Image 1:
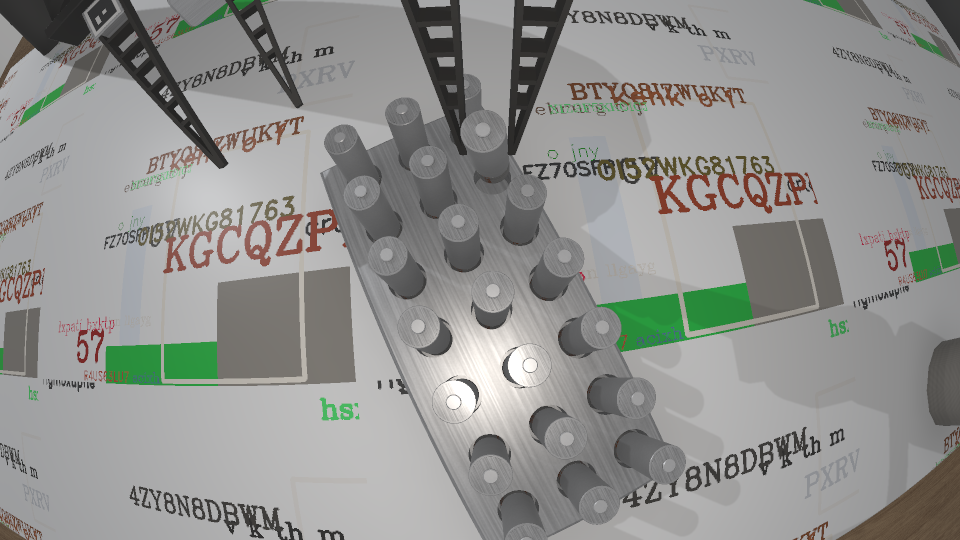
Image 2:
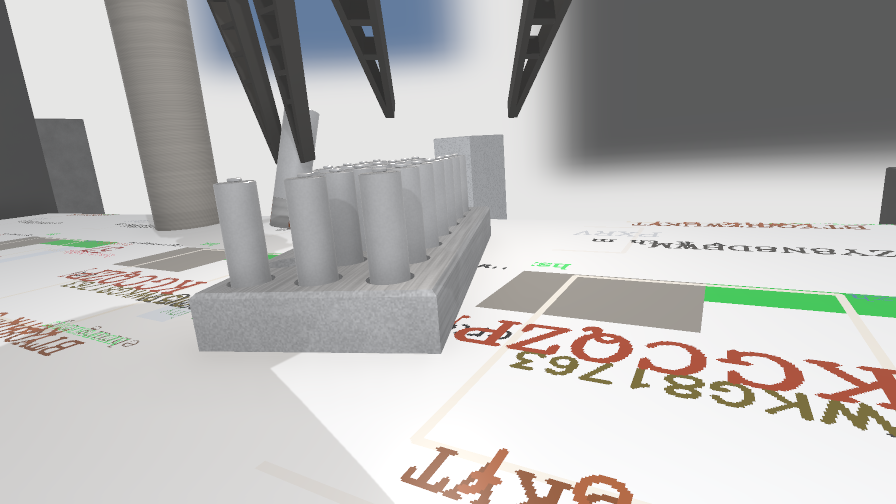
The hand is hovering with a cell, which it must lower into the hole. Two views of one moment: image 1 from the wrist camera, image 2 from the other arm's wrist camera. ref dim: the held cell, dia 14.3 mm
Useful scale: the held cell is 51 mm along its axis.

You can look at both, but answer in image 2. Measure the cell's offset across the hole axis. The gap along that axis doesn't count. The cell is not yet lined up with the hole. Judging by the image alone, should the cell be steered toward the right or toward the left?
Toward the left
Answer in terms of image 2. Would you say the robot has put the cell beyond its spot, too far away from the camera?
Yes
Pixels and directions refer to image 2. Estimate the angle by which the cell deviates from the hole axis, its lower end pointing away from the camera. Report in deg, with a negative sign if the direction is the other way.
-5
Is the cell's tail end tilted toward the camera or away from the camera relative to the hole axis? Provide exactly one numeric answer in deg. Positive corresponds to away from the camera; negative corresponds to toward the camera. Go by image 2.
5
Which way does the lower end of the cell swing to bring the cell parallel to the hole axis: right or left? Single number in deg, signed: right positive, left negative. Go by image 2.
15
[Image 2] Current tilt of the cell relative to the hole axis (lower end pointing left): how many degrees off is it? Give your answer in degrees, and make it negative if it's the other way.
15
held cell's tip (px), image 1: [492, 167]
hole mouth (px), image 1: [492, 177]
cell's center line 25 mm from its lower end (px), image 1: [488, 151]
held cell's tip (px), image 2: [287, 228]
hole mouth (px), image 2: [287, 262]
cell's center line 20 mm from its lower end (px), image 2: [293, 181]
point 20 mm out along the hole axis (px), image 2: [280, 216]
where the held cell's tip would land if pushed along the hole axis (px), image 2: [292, 261]
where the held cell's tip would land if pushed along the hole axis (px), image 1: [492, 182]
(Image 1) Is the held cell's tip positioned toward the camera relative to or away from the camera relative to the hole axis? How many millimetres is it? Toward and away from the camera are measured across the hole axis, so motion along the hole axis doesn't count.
2.6 mm toward
